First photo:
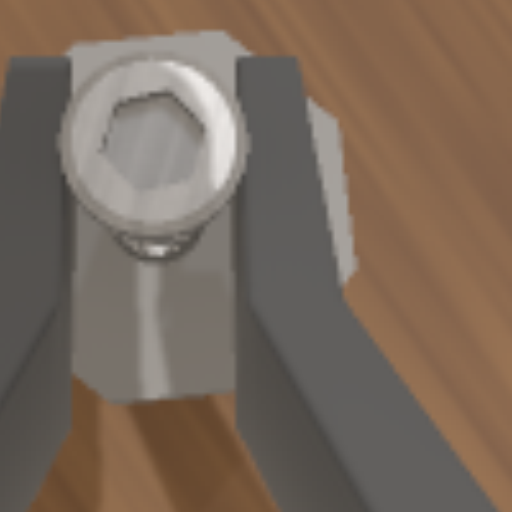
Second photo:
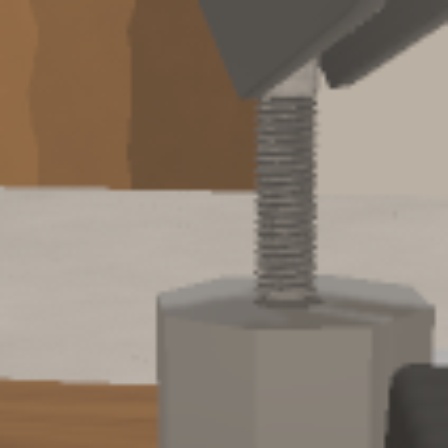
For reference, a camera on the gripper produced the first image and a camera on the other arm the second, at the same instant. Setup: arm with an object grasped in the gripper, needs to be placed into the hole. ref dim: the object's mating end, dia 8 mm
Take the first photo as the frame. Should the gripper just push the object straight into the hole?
Yes. It's lined up and straight, so guide it straight in.
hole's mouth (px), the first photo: (156, 215)
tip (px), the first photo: (153, 212)
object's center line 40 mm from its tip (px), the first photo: (153, 157)
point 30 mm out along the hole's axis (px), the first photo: (157, 176)
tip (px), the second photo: (285, 293)
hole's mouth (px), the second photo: (287, 301)
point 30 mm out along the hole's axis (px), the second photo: (288, 61)
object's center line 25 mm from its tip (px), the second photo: (286, 94)
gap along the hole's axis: 1 mm
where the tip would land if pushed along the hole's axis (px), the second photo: (285, 301)
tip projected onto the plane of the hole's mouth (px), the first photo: (153, 214)
